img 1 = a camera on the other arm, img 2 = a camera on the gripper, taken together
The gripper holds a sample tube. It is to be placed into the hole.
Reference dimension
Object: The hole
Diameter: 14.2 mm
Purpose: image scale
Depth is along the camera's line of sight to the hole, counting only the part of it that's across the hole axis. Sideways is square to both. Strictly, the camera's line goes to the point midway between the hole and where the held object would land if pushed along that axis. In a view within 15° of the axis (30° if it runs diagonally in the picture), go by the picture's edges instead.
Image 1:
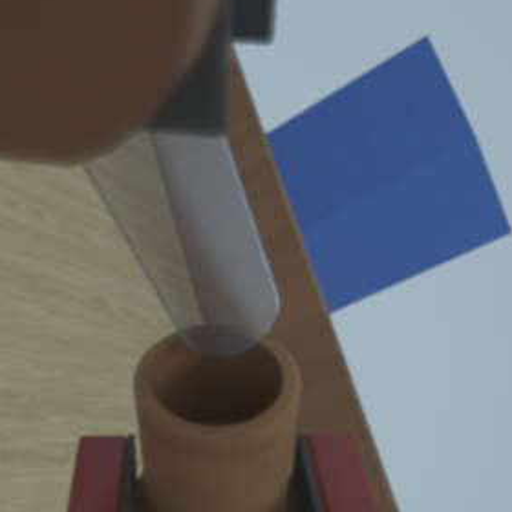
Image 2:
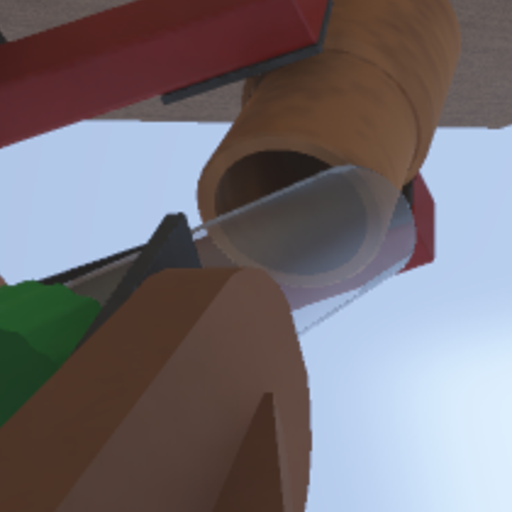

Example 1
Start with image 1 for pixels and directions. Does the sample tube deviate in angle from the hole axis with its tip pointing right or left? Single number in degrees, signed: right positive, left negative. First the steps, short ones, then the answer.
Tip at [228, 315]
20 mm back along its center line: [169, 184]
If it were straight, that would be at [233, 144]
The difference has a component of 62.3 px left
At about 11.3 px/mm, that's 62.3 / 11.3 = 5.5 mm
Its back end leans asin(5.5 / 20) = 16° that way, so its tip points right
=> 16
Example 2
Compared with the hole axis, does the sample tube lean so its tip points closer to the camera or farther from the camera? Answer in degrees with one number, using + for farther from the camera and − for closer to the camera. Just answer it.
14
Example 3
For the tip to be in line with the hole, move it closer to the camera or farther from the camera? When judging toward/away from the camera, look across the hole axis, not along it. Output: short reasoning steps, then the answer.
Image 1: tip at [228, 315], hole at [216, 375]
Image 2: tip at [364, 220], hole at [292, 214]
Let g be the gap along the axis, d the offset away from image 1's camera, and s the offset to the right in image 1
s ≈ 1.3 mm
In image 1 it looks 6.7 mm out along the axis: 0.71 g + 0.7 d - 0.01 s = 6.7
In image 2 it looks -2.3 mm out along the axis: 0.55 g - 0.59 d + 0.6 s = -2.3
Solving: g = 2.2 mm, d = 7.3 mm
=> closer
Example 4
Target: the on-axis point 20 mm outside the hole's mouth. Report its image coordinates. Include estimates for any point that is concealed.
[217, 207]
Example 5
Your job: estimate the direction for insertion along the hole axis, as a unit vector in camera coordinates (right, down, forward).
[0.04, 0.72, 0.69]
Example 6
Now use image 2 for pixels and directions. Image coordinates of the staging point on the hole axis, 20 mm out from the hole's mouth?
[233, 332]
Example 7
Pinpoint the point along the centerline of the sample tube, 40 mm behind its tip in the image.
[43, 395]
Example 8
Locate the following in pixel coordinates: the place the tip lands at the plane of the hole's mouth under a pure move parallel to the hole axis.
[368, 210]
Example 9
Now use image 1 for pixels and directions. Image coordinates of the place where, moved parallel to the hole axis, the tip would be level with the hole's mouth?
[228, 330]
